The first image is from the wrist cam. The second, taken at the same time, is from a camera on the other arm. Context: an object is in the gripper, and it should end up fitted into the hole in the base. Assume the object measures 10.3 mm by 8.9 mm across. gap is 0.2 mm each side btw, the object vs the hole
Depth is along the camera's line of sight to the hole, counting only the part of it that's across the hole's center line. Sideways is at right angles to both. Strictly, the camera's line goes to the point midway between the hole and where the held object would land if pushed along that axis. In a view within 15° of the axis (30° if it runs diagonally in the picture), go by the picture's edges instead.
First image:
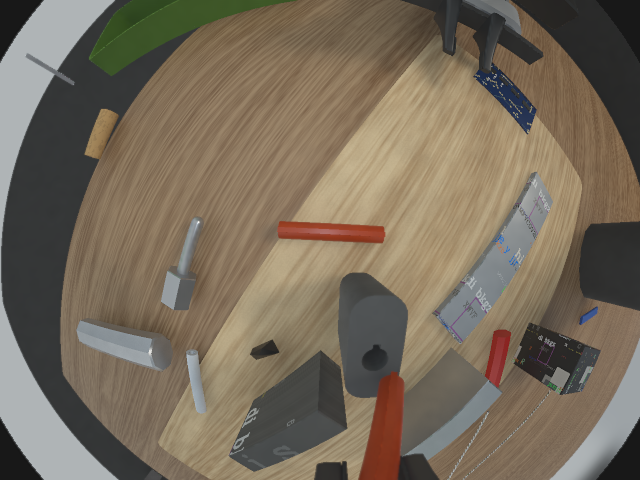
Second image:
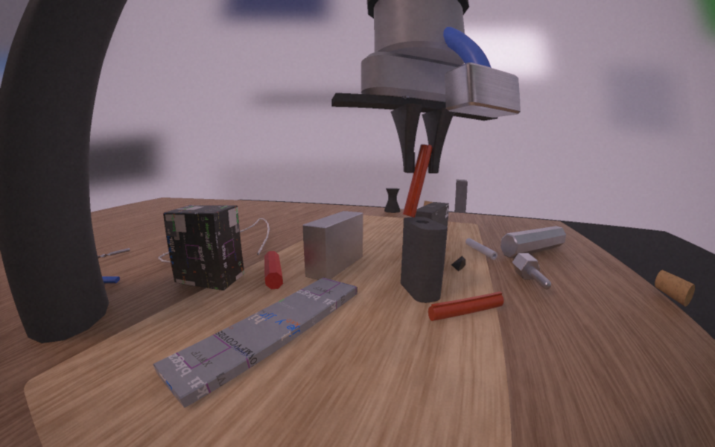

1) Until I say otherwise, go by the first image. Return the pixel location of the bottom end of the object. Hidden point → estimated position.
(391, 384)
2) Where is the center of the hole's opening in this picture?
(375, 360)
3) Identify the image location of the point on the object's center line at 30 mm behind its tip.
(382, 455)
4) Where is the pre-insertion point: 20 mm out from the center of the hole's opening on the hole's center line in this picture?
(389, 395)
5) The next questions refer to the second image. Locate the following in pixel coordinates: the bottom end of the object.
(408, 216)
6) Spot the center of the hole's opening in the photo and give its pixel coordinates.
(422, 221)
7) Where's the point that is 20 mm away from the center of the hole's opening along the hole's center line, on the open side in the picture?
(423, 192)
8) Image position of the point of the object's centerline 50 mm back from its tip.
(425, 148)
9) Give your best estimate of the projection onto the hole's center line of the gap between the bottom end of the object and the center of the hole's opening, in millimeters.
2.4 mm
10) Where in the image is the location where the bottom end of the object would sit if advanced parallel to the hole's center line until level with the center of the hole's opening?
(408, 219)
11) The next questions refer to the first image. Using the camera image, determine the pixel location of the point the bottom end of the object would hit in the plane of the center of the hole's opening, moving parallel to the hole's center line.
(389, 380)
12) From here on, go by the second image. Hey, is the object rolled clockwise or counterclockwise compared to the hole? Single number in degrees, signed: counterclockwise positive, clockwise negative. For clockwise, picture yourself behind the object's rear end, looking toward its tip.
0.0
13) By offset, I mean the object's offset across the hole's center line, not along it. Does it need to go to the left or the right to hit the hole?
right
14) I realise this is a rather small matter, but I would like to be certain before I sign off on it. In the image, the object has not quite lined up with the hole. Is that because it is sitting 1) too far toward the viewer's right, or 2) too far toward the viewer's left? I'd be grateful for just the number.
2
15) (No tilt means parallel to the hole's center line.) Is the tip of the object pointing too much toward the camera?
Yes
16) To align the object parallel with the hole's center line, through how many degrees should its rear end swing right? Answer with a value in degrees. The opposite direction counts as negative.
-12.6
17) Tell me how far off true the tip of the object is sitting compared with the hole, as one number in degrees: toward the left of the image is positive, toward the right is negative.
12.6°
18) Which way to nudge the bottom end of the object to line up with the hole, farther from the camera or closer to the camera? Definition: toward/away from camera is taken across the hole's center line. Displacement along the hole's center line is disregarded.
Closer
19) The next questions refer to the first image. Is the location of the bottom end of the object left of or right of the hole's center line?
Right
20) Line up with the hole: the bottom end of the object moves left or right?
Left
